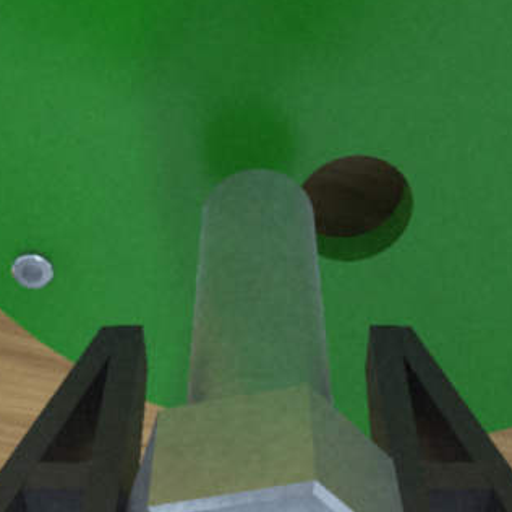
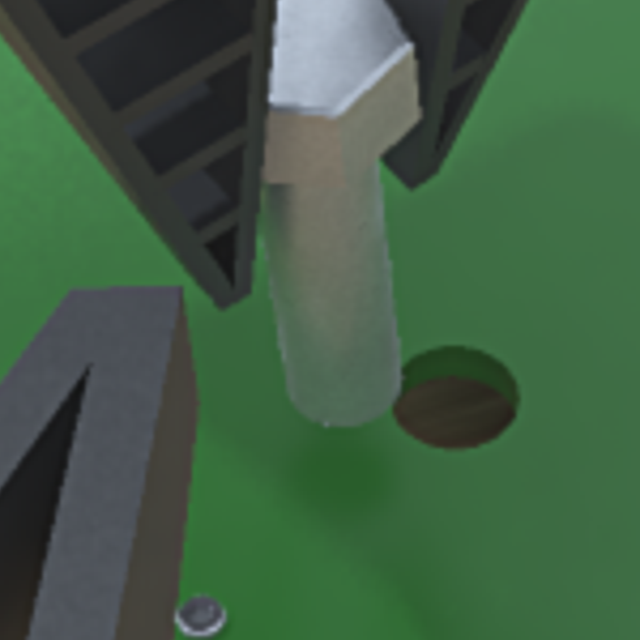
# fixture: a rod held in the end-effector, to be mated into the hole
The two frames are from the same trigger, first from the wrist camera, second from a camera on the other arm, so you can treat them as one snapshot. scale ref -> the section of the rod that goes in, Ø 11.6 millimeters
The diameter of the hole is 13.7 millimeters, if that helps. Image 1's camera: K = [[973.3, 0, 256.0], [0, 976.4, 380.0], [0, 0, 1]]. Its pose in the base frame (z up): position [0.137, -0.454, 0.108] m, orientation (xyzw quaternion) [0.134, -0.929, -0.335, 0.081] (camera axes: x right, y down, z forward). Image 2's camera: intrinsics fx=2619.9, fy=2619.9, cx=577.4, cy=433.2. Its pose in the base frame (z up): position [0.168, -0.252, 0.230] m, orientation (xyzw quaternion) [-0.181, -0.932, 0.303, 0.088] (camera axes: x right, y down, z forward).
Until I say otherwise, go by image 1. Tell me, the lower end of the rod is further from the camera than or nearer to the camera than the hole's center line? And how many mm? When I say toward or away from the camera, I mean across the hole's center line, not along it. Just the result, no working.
6.0 mm nearer

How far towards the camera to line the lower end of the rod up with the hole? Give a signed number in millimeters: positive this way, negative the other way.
-6.0

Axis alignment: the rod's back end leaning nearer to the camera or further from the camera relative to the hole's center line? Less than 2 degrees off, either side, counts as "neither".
Nearer

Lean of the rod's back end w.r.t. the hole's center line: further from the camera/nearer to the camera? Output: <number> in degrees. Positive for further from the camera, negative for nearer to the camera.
-2.8

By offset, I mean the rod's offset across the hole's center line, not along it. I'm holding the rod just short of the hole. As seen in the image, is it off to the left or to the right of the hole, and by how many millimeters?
To the left, 10.3 mm

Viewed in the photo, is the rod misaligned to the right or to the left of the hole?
Left

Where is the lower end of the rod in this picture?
[257, 220]

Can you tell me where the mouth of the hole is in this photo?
[352, 210]

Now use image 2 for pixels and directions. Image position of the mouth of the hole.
[454, 397]

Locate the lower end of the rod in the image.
[344, 380]

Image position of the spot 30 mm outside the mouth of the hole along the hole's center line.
[459, 205]

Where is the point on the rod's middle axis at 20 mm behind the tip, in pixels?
[326, 252]

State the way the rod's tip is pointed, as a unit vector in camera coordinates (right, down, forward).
[0.01, 0.59, 0.81]

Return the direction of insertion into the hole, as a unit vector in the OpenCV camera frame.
[-0.05, 0.60, 0.80]

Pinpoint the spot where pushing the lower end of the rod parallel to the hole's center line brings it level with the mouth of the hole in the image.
[346, 427]

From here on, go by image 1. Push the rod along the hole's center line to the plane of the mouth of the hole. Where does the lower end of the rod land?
[253, 182]

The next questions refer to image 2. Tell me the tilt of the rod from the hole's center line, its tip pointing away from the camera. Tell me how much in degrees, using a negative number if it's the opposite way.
0.4
